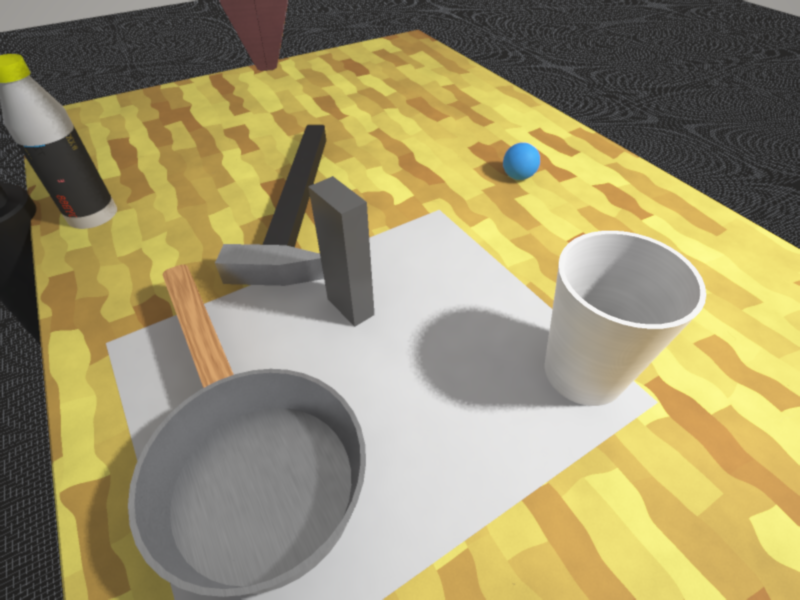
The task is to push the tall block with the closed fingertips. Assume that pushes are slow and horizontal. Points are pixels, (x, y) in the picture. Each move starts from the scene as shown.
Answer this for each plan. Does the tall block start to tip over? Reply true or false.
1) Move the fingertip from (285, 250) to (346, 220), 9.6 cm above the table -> true
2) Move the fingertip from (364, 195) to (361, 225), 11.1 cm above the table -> true
